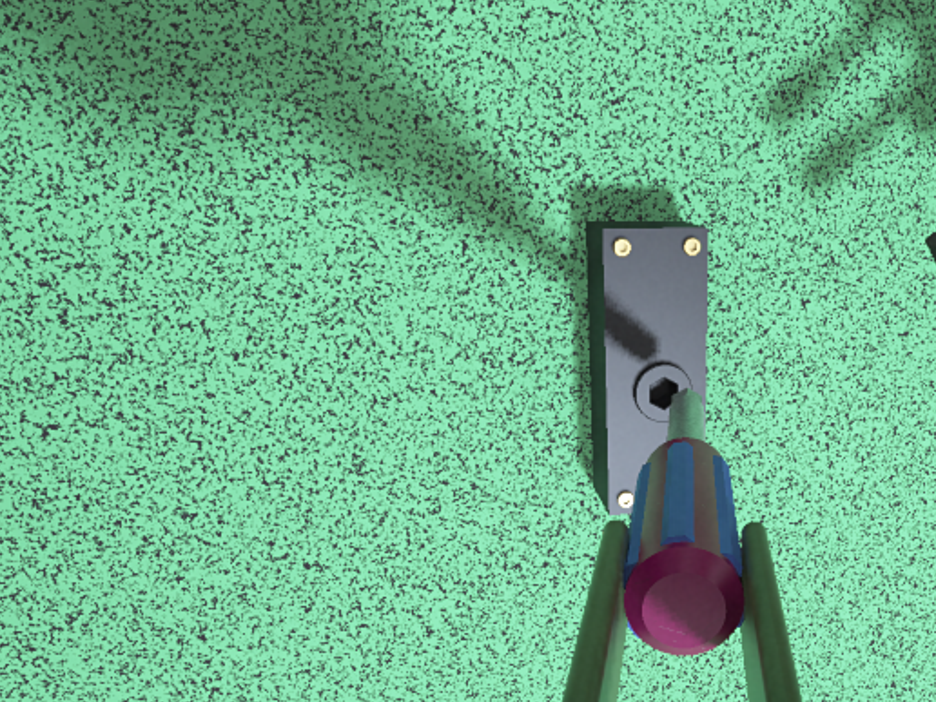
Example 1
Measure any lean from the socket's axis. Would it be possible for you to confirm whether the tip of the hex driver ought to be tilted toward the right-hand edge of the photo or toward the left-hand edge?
It ought to be tilted toward the left-hand edge.

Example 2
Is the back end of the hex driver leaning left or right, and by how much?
Left, 16°

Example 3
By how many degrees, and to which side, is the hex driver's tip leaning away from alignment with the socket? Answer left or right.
16 degrees, right

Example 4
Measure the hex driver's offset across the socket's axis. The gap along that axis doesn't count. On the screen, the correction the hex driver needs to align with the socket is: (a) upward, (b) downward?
(b) downward

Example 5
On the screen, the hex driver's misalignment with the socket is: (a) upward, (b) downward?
(a) upward

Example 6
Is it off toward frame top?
Yes
